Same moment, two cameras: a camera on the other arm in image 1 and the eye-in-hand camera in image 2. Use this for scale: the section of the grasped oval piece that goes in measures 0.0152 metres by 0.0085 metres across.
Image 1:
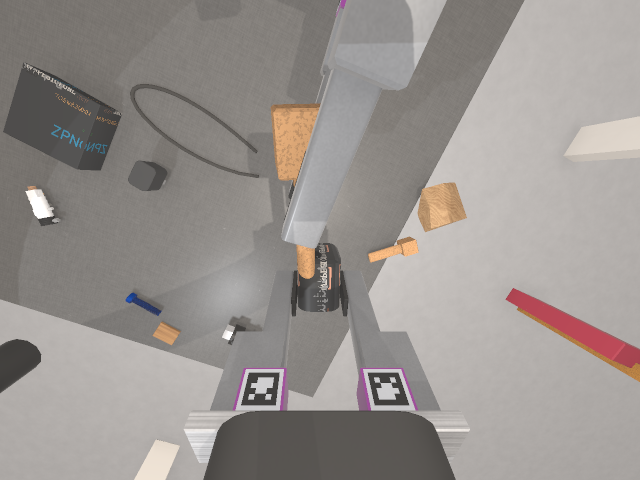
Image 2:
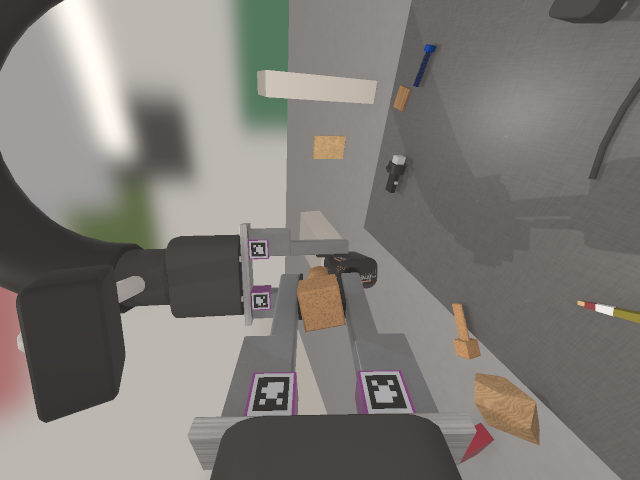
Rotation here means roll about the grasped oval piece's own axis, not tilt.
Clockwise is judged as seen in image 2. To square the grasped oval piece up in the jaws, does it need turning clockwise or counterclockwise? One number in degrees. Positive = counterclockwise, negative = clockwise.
-10
